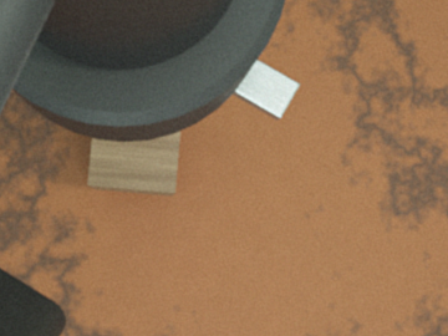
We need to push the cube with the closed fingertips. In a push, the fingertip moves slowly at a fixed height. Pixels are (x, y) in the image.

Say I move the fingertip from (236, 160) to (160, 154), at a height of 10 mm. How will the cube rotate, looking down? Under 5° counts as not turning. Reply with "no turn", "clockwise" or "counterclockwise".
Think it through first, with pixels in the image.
In the image, it goes mostly left.
The center of mass is at (136, 150).
The push's line passes through the center of mass.
Pushing left, through the center of mass, slides it with almost no turn.
Answer: no turn
